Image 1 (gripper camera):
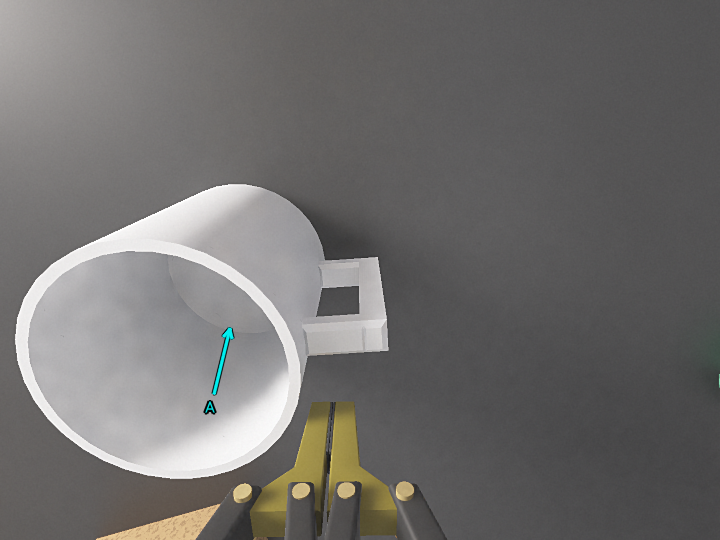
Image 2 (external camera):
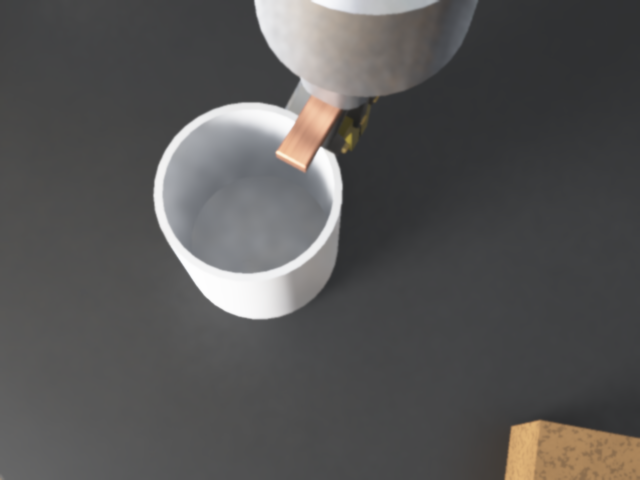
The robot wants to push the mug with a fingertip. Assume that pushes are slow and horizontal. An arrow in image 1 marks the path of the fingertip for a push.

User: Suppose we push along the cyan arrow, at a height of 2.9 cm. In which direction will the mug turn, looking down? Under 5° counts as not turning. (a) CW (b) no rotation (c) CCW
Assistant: b
